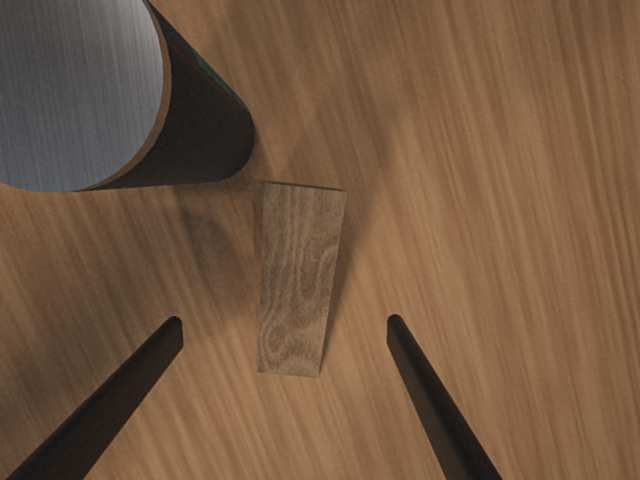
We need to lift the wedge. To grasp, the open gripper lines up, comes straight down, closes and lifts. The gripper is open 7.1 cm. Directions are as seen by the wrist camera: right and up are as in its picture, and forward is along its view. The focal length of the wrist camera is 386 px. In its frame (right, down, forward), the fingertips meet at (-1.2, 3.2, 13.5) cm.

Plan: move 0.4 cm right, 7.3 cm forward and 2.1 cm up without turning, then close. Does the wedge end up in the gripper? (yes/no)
yes

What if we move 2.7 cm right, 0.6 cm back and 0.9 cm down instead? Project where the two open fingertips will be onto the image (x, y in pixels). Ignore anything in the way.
(257, 363) and (469, 360)

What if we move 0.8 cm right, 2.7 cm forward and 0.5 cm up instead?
(225, 306) and (394, 305)

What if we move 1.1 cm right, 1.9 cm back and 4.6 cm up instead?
(197, 194) and (433, 193)

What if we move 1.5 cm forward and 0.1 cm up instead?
(197, 321) and (379, 319)

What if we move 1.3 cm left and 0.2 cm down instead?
(147, 338) and (350, 336)

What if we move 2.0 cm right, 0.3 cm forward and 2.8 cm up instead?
(243, 253) and (441, 252)

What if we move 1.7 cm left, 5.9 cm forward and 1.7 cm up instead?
(191, 271) and (332, 270)
